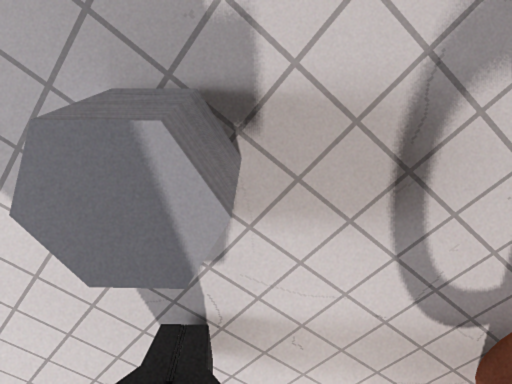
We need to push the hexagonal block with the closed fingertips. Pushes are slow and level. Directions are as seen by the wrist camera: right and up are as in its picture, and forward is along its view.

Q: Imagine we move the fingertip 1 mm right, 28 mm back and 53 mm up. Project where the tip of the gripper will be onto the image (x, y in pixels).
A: (167, 204)

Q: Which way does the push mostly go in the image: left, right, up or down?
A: up

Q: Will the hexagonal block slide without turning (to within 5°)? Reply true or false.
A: true
